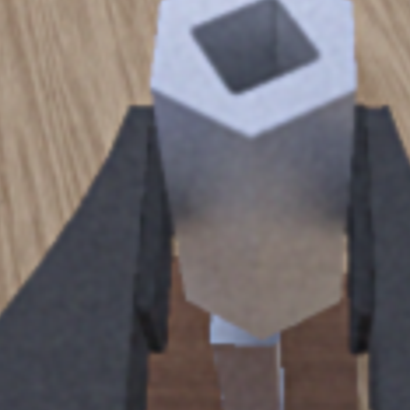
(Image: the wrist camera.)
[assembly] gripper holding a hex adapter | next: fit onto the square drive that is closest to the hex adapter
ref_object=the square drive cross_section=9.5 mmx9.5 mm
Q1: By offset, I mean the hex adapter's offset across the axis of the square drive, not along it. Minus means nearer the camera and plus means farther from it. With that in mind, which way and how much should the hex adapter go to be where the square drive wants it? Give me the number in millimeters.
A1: +1.0 mm
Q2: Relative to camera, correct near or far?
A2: Far
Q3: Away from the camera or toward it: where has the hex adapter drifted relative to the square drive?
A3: Toward it
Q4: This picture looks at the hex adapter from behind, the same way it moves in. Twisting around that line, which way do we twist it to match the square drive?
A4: Clockwise.
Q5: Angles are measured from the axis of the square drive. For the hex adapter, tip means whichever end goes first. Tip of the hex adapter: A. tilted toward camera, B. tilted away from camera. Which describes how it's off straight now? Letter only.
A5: A
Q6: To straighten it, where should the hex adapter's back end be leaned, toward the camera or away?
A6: It should be leaned toward the camera.
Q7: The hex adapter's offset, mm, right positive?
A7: 3.1 mm
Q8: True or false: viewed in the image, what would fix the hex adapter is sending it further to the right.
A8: False
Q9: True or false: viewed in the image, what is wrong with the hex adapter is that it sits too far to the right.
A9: True
